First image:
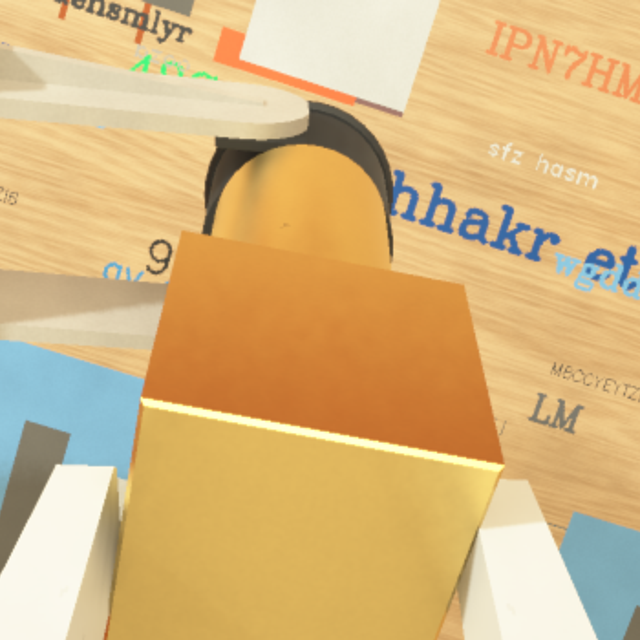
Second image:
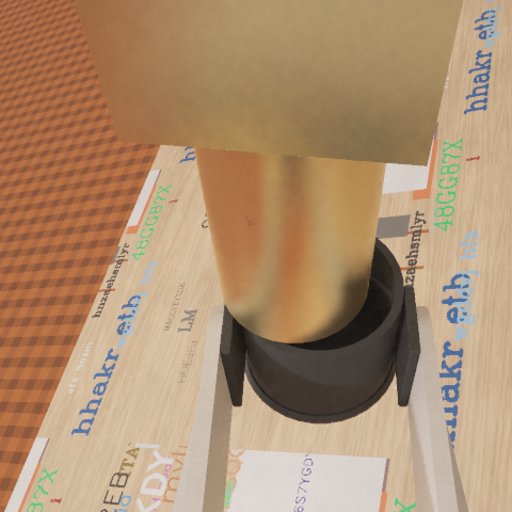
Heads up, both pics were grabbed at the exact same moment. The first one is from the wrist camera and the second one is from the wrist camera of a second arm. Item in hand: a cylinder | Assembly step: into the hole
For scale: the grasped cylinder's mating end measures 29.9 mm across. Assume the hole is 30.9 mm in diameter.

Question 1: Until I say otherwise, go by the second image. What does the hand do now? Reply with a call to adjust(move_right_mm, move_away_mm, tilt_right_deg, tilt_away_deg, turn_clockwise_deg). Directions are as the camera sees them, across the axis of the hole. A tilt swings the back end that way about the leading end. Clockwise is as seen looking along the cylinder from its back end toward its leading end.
adjust(5.1, -0.2, -1, 0, 0)
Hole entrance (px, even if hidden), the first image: [296, 251]
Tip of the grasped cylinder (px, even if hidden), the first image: [299, 225]
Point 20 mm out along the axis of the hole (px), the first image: [294, 299]
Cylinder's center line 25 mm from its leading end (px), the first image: [297, 287]
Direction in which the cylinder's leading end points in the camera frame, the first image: [0.07, -0.58, 0.81]
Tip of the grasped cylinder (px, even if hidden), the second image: [295, 282]
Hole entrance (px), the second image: [319, 284]
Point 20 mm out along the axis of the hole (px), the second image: [319, 220]
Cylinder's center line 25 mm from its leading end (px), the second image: [293, 200]
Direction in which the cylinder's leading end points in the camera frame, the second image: [-0.02, 0.55, 0.84]
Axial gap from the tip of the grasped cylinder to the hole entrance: 0 mm
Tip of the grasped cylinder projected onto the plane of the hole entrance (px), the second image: [295, 284]
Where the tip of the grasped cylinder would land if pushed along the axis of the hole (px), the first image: [299, 224]
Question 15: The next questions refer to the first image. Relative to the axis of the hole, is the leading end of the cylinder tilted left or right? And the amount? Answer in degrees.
0.2° right
